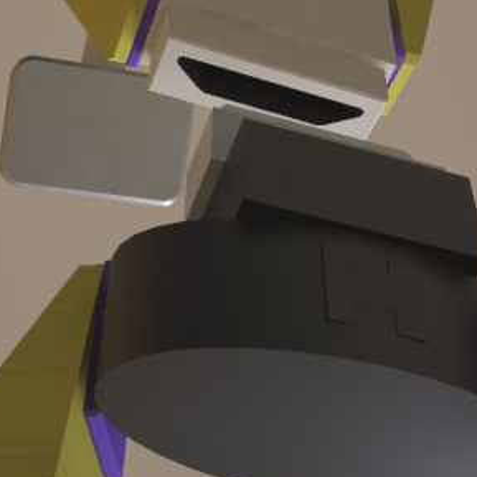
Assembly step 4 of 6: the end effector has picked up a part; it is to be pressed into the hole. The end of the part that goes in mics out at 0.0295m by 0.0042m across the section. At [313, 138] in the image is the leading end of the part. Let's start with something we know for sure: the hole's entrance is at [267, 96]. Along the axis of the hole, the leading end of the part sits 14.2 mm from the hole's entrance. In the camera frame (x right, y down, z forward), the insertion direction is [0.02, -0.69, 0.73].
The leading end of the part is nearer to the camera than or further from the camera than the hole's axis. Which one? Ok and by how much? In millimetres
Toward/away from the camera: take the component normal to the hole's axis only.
Nearer, 3 mm
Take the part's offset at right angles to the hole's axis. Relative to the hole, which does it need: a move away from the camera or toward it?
away
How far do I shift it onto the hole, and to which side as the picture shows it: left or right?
7 mm to the left
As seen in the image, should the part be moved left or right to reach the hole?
Left
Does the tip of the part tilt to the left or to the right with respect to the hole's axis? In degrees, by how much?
Left, 1 degree
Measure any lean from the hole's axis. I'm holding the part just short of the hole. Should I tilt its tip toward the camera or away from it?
Toward the camera.
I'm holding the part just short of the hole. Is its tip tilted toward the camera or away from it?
Away from the camera.
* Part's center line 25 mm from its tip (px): [322, 259]
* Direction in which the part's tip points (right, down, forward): [0.01, -0.65, 0.76]
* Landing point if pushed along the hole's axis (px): [310, 78]
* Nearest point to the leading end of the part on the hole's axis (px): [267, 156]
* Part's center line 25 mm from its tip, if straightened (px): [319, 264]
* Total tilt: 3 degrees
